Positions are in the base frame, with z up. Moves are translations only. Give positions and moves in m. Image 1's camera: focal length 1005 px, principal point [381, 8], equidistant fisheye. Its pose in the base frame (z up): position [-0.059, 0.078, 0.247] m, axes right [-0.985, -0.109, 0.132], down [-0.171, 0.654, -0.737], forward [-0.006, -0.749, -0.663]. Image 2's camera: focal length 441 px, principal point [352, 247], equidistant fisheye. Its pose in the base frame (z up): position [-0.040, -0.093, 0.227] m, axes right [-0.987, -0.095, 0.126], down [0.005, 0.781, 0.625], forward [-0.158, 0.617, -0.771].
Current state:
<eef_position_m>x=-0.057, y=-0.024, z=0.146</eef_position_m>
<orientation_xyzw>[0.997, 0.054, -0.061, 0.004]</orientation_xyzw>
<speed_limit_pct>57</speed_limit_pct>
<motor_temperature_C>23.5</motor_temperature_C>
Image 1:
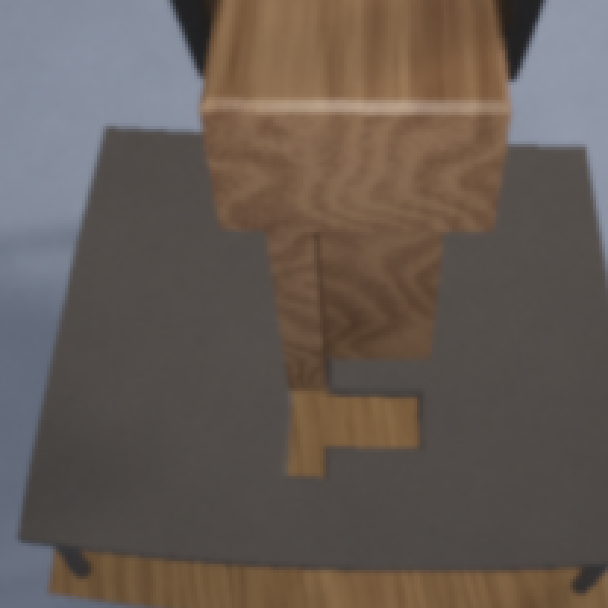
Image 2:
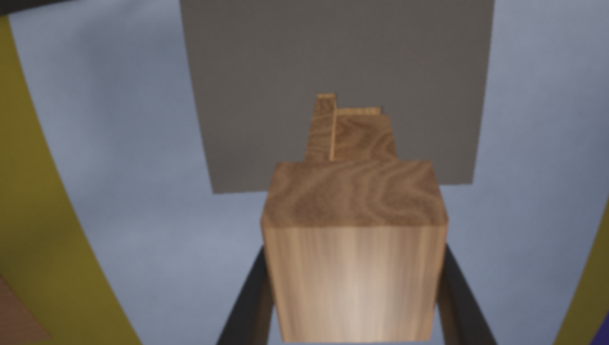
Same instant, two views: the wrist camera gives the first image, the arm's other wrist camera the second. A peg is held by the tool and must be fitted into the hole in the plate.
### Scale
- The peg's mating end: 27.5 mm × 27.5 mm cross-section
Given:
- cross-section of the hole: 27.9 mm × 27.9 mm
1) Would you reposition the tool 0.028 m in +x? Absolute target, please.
x=-0.029, y=-0.024, z=0.146
